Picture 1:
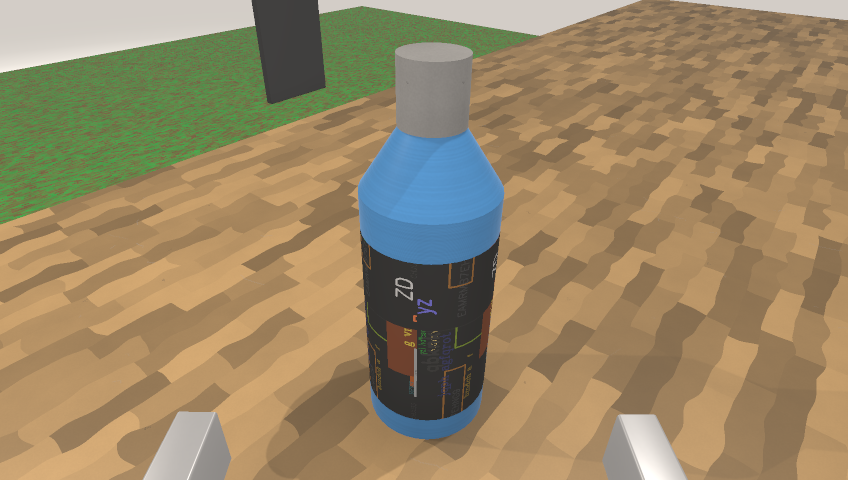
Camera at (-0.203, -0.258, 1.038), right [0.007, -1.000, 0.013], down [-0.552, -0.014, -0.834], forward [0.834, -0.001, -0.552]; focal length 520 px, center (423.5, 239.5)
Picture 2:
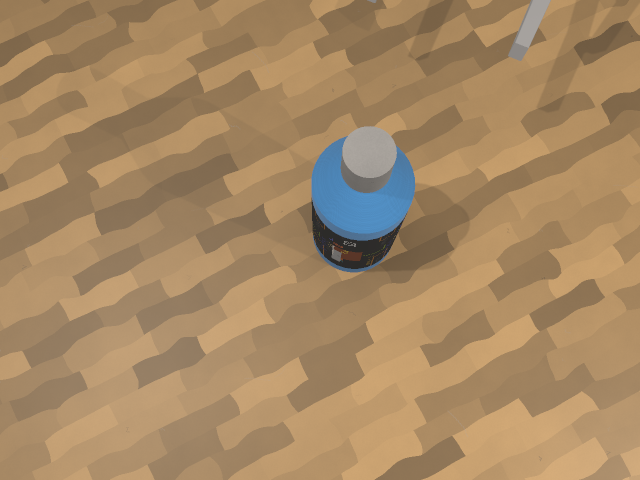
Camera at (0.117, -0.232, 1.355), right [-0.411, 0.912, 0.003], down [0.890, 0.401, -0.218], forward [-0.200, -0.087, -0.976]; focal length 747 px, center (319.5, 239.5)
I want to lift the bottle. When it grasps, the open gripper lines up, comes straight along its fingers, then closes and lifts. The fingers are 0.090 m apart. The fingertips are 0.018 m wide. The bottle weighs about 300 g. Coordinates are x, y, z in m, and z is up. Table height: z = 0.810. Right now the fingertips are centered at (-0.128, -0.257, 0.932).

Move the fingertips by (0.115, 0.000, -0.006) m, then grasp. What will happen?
It's held firmly, and lifts cleanly.

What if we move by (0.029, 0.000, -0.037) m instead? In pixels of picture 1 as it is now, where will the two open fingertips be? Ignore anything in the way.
(277, 431) and (559, 432)

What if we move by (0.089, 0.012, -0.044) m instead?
(285, 319) and (498, 320)
